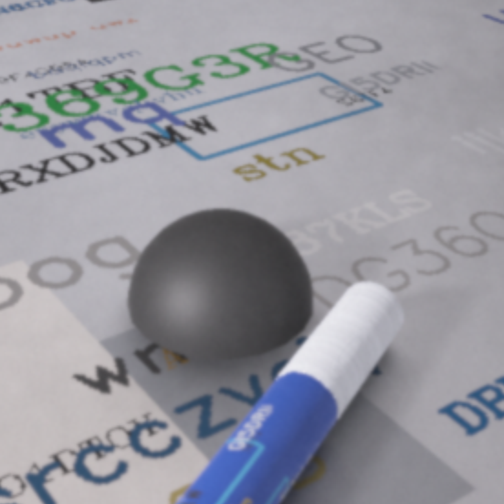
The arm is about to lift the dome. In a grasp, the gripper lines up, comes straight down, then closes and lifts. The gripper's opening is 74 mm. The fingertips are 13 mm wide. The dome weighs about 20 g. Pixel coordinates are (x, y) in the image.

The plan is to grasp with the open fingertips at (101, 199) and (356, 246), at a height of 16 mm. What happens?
It slips out of the fingers as they lift.
